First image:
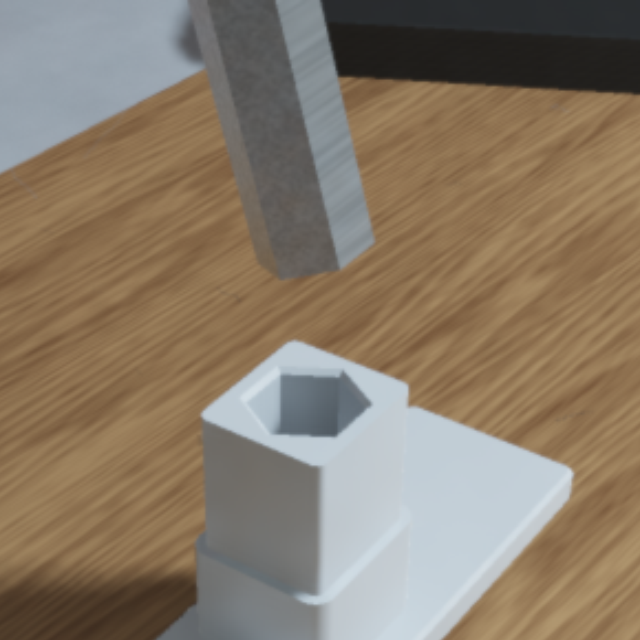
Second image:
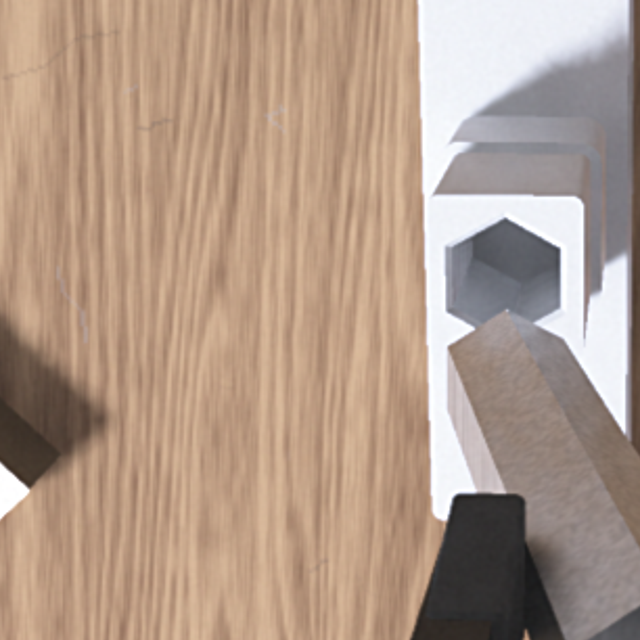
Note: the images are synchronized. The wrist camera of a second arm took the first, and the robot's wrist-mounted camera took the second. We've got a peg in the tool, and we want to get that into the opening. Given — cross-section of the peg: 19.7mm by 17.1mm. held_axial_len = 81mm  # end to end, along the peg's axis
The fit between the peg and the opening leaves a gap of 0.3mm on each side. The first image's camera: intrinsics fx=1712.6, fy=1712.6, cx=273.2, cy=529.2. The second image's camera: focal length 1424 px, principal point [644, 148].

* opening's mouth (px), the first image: [305, 400]
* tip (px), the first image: [315, 252]
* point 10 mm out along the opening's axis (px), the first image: [306, 351]
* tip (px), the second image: [505, 374]
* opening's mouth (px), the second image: [506, 279]
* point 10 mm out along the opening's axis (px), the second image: [499, 300]
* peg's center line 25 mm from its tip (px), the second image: [539, 443]
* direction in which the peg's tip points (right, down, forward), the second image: [-0.27, -0.21, 0.94]
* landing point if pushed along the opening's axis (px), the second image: [521, 314]
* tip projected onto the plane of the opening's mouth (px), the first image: [313, 379]

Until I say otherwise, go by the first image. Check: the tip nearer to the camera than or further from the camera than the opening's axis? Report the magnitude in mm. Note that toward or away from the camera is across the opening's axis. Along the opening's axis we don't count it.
6 mm further

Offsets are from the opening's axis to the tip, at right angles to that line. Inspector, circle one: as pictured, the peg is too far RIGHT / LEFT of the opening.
Right

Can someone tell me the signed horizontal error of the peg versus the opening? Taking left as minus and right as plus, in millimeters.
+1 mm

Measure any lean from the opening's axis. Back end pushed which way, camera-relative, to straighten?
Toward the camera.

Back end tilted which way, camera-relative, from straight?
Away from the camera.

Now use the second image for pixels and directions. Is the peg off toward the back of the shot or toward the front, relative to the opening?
Toward the back

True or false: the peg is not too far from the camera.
False
